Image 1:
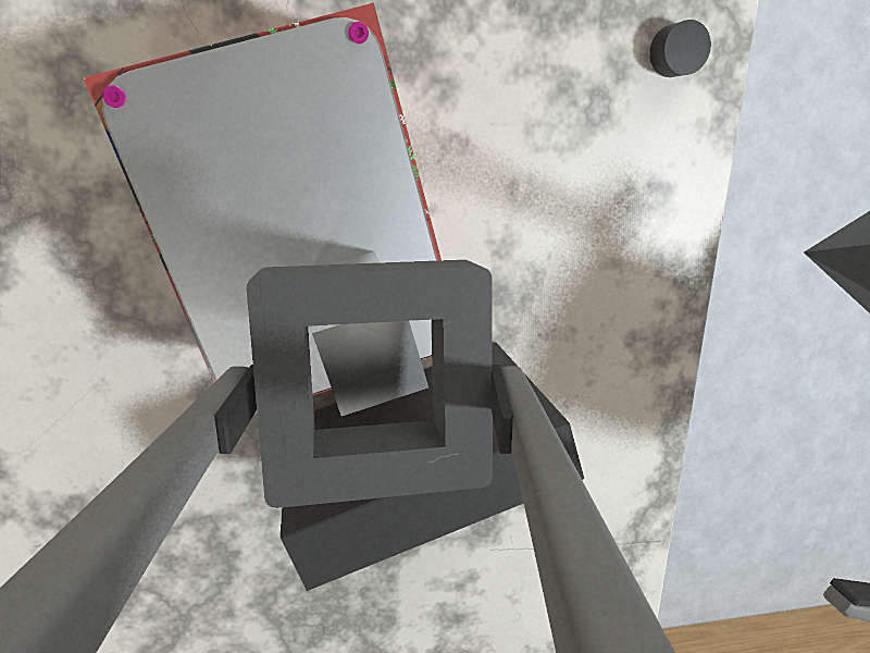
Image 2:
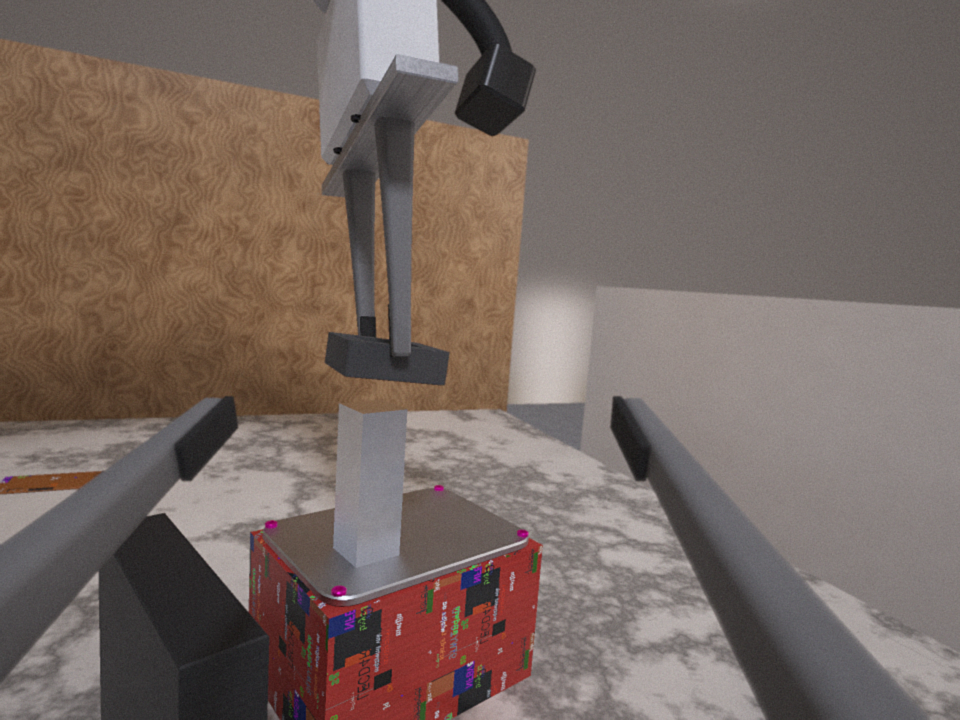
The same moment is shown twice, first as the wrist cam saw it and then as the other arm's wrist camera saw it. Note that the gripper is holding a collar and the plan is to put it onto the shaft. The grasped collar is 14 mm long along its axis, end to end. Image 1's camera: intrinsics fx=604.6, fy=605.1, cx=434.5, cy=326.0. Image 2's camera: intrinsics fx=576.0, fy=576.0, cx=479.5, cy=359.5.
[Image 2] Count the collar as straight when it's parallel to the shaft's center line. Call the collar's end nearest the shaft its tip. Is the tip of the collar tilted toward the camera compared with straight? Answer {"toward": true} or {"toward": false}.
{"toward": true}
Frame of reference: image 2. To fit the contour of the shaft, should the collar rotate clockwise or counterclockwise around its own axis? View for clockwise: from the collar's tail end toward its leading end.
counterclockwise
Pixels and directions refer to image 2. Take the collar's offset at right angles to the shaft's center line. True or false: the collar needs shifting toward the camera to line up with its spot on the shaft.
True
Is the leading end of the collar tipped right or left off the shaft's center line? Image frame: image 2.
left
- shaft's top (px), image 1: [372, 361]
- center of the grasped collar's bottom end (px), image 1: [372, 368]
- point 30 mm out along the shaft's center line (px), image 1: [389, 420]
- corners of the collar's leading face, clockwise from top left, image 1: [255, 267], [474, 259], [475, 456], [272, 475]
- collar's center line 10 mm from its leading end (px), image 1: [376, 382]
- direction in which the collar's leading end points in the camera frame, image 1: [-0.16, -0.20, 0.97]
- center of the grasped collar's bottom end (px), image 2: [382, 374]
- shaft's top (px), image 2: [373, 406]
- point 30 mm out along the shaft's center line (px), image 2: [376, 336]
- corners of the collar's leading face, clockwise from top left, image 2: [323, 362], [413, 371], [446, 386], [344, 376]
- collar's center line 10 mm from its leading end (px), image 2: [385, 350]
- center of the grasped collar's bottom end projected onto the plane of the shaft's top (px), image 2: [381, 405]
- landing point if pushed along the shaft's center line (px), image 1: [366, 345]
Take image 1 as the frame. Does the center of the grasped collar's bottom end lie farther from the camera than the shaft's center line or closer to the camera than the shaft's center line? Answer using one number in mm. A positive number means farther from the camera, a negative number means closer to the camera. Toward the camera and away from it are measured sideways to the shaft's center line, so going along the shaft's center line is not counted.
-3.9
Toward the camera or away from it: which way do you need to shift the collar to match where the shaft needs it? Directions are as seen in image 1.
Away
